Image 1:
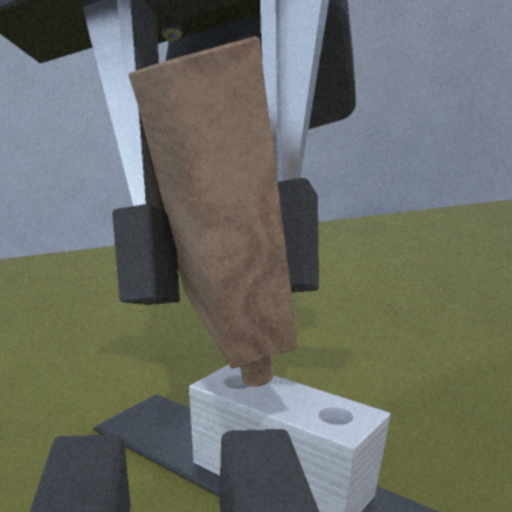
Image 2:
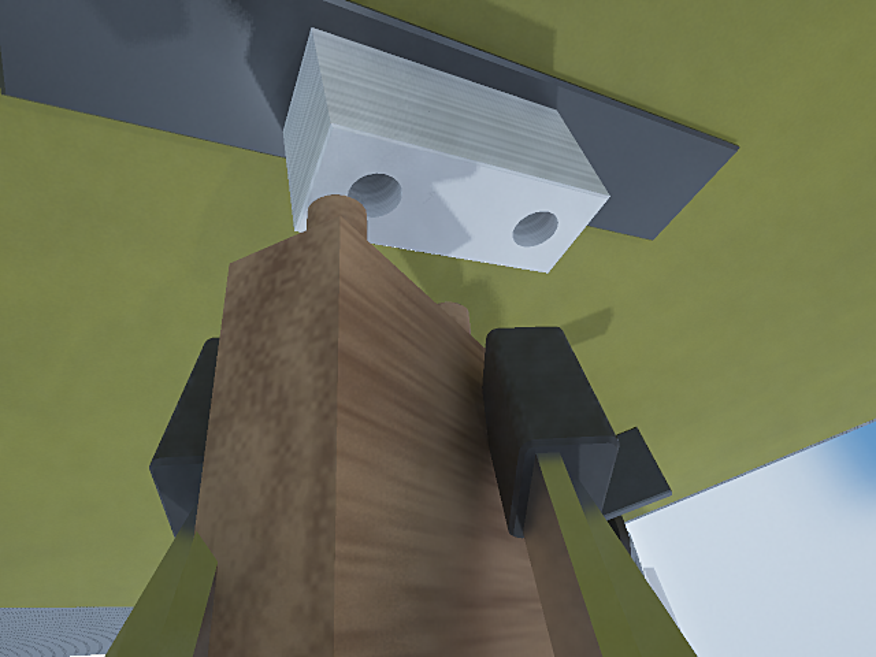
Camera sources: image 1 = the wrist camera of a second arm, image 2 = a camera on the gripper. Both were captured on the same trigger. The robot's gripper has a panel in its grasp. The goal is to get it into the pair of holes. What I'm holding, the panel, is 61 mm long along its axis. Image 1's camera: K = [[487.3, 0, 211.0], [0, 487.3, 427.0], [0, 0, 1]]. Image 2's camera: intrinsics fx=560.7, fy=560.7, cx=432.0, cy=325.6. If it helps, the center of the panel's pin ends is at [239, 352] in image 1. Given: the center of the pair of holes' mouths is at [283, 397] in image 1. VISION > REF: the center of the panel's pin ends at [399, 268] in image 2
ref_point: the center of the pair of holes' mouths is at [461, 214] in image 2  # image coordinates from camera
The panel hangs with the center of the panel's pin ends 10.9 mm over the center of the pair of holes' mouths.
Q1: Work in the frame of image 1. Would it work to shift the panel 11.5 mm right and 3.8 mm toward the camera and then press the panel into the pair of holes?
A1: No. Swing the panel's back end 10 deg right and 6 deg away from the camera, pivoting on its tip. Roll it 36 deg counterclockwise, as seen from its back end. Then make that move, and push it straight in.
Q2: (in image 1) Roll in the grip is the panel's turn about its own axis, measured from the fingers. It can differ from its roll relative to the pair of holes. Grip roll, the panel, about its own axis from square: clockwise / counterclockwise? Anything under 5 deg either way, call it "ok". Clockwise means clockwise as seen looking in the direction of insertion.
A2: counterclockwise
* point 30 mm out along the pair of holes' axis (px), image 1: [290, 280]
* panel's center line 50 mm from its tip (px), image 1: [193, 128]
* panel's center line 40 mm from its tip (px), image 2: [413, 570]
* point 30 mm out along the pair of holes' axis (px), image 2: [519, 369]
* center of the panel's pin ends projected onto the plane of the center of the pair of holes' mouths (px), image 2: [386, 217]
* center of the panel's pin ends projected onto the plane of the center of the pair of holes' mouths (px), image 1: [239, 390]
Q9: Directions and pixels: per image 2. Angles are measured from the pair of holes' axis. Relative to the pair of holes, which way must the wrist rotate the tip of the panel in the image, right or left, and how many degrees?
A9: Left, 10 degrees
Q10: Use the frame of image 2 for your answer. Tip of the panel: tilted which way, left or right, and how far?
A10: 10° to the right
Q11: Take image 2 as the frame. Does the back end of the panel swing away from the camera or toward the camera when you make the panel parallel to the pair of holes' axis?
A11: toward
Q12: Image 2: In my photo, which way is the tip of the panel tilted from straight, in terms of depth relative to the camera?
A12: Toward the camera
